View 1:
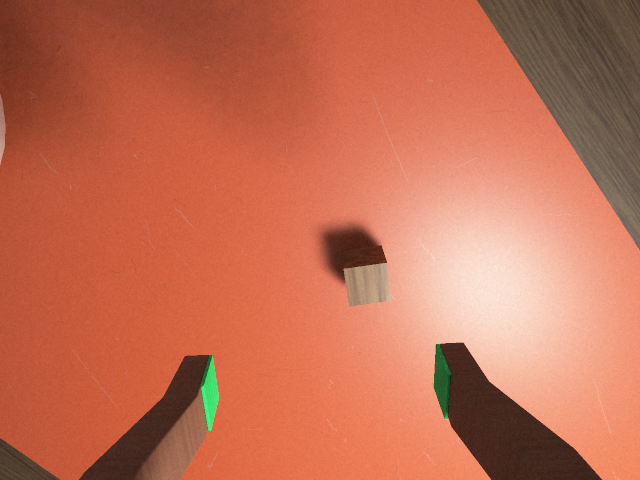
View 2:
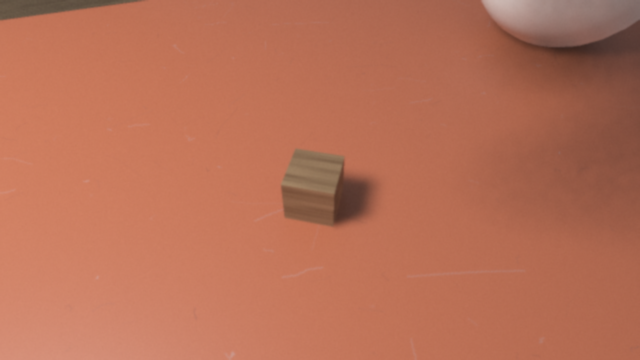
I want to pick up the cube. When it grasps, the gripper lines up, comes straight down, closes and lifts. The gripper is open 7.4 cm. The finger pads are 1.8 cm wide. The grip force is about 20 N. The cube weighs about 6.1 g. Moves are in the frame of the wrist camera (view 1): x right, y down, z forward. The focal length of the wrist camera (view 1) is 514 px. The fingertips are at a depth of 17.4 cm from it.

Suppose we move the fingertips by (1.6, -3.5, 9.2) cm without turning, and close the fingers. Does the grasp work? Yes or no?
Yes

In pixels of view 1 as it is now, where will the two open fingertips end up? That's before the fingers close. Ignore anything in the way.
(282, 261) and (425, 254)

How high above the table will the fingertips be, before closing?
0.8 cm
